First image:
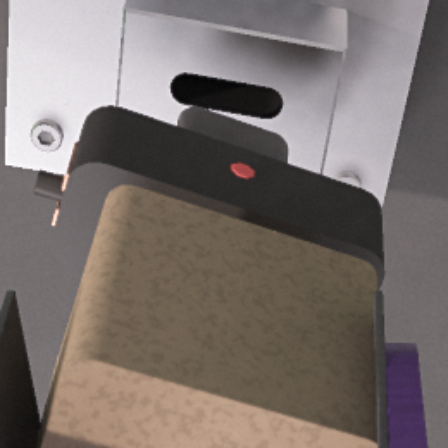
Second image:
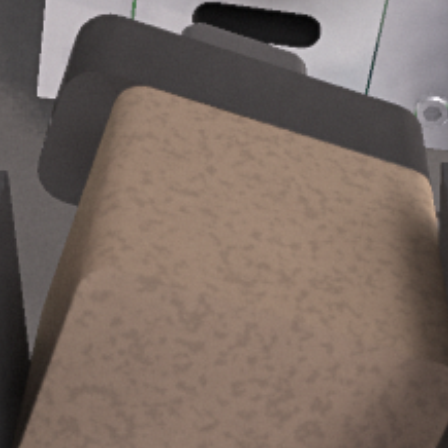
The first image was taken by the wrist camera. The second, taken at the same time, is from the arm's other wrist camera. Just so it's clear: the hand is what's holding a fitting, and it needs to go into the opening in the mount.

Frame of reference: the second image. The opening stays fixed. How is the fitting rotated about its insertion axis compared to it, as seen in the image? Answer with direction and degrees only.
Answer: clockwise 11 degrees
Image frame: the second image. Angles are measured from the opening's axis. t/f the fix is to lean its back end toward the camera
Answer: false
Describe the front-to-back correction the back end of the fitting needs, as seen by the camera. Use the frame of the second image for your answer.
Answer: Leaning away from the camera
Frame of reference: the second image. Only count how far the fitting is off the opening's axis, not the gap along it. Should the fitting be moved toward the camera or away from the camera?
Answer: away from the camera
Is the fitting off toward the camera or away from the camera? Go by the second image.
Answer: toward the camera
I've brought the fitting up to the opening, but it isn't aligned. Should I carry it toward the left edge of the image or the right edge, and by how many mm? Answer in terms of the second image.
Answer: The right edge, 1.4 mm
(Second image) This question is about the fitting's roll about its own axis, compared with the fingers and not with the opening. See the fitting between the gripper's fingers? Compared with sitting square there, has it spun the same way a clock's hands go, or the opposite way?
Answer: It has spun the same way as a clock's hands, by 21°.
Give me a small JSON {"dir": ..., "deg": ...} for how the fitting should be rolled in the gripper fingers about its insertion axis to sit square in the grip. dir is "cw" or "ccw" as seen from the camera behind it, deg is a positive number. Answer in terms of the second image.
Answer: {"dir": "ccw", "deg": 21}
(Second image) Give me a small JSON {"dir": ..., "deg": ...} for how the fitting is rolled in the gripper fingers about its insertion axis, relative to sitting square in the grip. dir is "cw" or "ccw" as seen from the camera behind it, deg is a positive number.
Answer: {"dir": "cw", "deg": 21}
